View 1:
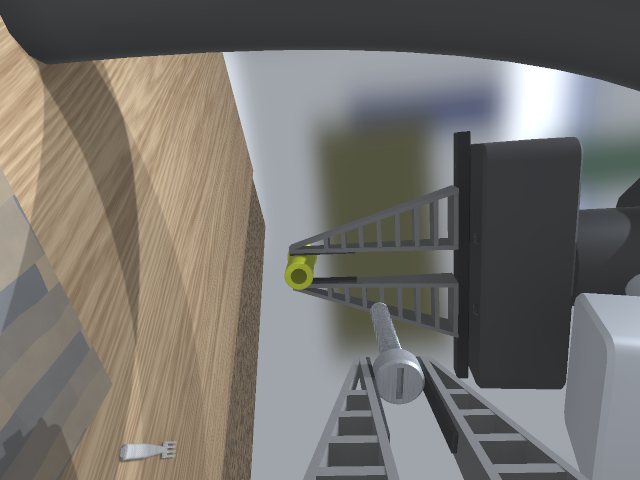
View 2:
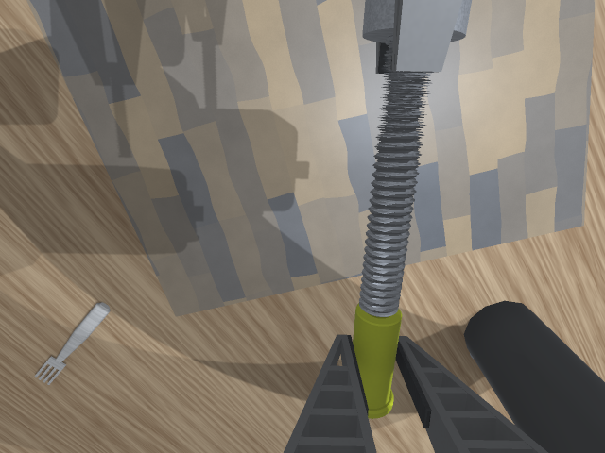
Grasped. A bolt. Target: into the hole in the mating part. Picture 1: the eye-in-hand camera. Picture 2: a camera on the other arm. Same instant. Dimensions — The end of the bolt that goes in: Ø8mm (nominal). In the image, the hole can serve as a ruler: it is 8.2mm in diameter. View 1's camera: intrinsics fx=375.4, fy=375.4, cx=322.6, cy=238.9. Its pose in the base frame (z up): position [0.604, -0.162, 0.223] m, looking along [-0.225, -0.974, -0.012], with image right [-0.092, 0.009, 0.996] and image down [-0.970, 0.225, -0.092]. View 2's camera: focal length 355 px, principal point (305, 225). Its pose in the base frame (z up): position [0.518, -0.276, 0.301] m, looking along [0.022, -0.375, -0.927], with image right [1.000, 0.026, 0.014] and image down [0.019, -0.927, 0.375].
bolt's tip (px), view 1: (379, 310)
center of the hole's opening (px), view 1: (298, 276)
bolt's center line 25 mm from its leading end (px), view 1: (386, 336)
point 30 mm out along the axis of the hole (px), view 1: (295, 299)
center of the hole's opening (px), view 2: (378, 310)
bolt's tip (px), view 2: (378, 306)
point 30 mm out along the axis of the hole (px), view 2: (389, 224)
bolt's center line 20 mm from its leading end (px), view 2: (390, 210)
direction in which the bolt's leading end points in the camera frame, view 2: [-0.04, 0.94, 0.34]
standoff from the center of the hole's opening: 26 mm
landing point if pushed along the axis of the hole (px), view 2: (366, 404)
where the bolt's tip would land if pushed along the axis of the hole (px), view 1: (371, 289)

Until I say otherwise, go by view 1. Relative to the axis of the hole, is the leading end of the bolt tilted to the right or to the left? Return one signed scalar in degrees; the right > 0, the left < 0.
2.3

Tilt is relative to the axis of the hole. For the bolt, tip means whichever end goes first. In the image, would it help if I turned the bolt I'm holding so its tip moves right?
No

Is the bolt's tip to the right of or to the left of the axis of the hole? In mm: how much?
36 mm right

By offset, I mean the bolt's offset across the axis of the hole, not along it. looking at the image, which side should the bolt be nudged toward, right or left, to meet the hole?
left

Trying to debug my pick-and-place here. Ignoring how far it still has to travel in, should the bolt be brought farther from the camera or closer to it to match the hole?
Closer

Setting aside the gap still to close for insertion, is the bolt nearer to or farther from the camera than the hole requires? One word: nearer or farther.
farther

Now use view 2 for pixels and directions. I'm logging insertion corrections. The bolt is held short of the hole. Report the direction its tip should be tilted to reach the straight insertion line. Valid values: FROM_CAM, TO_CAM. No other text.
FROM_CAM

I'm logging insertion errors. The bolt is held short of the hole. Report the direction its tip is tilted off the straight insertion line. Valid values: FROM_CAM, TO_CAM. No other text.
TO_CAM
